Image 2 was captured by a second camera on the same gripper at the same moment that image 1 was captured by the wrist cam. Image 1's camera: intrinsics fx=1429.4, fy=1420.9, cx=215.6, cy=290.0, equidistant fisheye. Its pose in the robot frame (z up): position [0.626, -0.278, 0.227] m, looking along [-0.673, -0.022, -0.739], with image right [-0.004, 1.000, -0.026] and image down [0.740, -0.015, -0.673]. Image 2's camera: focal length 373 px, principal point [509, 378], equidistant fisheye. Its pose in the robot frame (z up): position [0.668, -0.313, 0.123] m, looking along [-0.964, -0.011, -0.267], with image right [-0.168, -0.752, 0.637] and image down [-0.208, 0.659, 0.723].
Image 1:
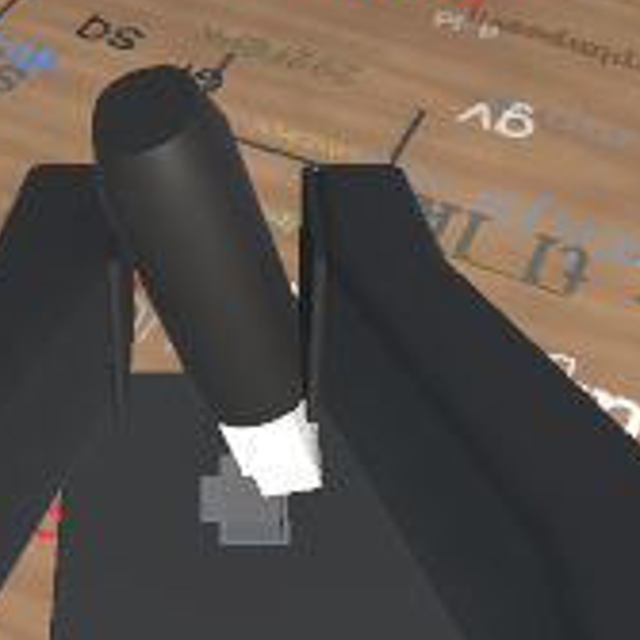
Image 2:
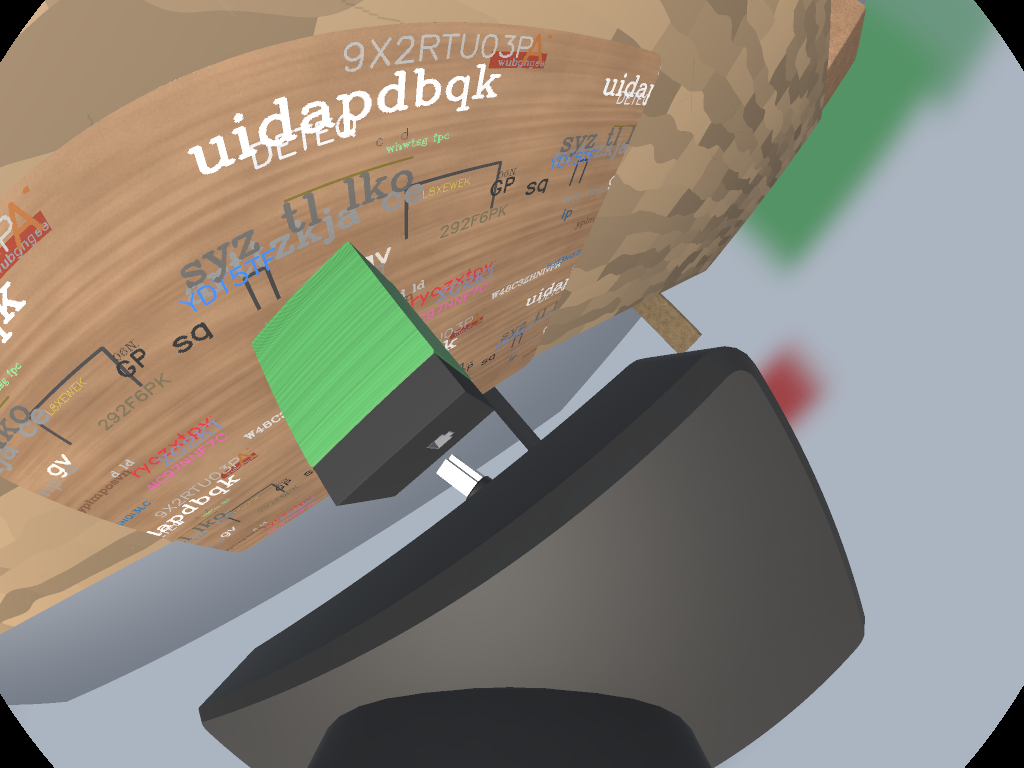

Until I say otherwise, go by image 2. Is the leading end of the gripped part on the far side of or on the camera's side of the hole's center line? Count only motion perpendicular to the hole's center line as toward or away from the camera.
far side
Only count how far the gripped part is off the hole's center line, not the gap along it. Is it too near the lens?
No
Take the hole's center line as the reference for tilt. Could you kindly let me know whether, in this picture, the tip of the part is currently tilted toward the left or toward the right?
The tip is tilted toward the left.
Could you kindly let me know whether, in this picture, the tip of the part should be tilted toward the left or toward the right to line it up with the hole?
The tip should be tilted toward the right.
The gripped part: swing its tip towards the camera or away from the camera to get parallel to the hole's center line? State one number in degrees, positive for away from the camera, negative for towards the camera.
-4
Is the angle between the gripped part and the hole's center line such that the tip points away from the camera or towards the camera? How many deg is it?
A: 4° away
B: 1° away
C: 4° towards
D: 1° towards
A
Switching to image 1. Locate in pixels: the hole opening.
[253, 498]
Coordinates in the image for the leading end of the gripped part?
[291, 451]
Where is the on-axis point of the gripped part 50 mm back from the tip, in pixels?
[154, 135]
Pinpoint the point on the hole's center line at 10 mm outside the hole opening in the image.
[253, 449]
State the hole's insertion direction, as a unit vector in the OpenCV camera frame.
[0.03, 0.67, 0.74]
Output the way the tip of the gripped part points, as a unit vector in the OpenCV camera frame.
[0.28, 0.65, 0.70]
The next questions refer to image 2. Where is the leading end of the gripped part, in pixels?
[445, 465]
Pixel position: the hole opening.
[440, 441]
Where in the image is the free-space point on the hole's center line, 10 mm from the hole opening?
[455, 461]
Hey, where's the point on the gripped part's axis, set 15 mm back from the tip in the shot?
[476, 488]
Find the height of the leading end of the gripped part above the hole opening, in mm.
8.3 mm
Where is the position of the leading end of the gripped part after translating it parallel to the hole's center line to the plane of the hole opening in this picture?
[432, 448]
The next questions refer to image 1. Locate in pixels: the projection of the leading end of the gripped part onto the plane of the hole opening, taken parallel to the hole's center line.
[290, 492]
